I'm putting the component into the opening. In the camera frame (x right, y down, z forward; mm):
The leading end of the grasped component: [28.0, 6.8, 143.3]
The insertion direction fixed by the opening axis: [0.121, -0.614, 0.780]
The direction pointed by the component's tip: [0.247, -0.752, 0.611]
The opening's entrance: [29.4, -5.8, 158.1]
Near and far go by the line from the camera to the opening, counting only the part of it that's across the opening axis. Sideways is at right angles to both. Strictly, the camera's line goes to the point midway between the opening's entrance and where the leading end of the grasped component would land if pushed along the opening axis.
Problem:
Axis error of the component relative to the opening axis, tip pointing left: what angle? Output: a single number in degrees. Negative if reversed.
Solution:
-9
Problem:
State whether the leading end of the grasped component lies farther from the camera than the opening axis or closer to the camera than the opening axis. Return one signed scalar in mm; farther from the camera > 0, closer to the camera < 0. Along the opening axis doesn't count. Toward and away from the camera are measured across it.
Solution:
+1
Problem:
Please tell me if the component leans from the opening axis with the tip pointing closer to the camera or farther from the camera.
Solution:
closer
